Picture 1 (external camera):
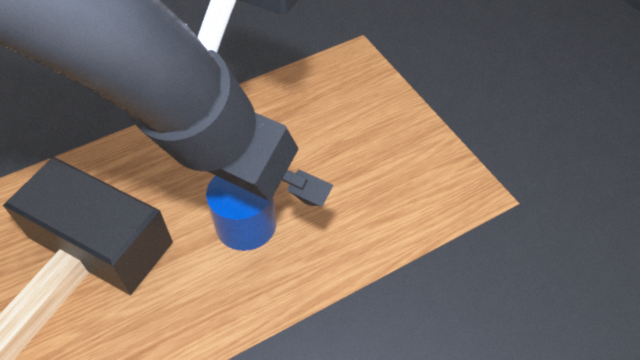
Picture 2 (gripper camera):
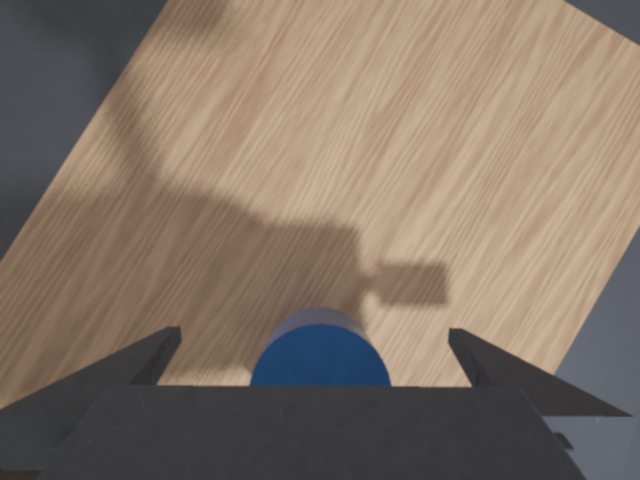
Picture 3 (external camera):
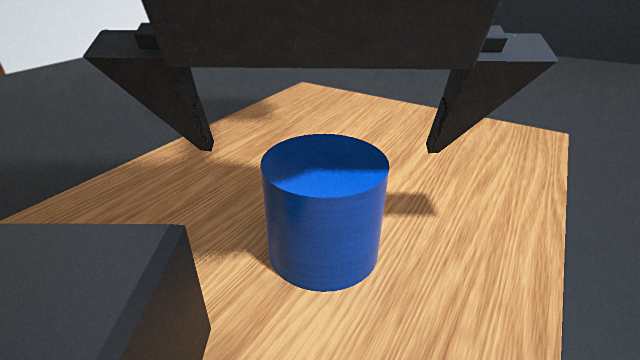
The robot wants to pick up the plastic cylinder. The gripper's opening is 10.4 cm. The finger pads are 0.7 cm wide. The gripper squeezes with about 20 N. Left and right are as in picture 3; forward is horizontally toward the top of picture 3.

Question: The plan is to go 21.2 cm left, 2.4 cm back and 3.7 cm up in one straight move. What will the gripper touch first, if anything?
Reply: The plastic cylinder
